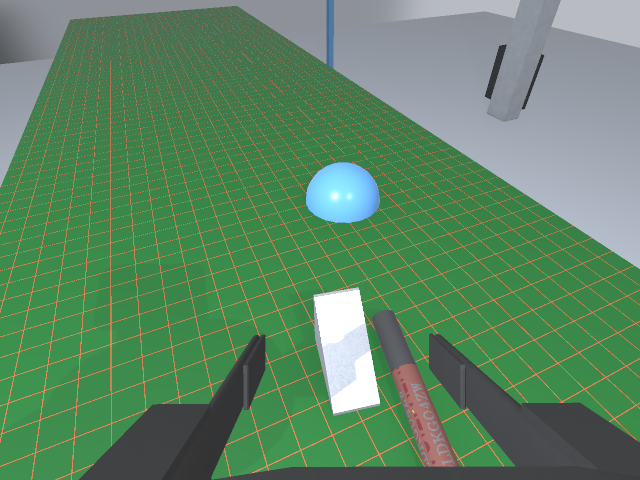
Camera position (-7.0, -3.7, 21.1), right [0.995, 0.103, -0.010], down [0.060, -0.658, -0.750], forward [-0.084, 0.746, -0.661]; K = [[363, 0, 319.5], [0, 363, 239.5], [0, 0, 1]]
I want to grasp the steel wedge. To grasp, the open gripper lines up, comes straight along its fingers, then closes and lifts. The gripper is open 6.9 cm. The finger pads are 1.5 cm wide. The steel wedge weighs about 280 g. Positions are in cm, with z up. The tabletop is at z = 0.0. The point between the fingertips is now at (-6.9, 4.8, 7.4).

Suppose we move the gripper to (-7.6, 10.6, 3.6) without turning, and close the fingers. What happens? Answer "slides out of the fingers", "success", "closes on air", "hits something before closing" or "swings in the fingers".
success

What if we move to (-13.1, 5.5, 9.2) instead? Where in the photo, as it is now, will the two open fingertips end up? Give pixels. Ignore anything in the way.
(119, 301) and (283, 300)

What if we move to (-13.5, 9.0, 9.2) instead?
(147, 244) and (286, 243)

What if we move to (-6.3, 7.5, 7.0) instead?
(289, 307) and (432, 306)

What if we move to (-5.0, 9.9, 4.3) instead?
(322, 306) and (441, 306)
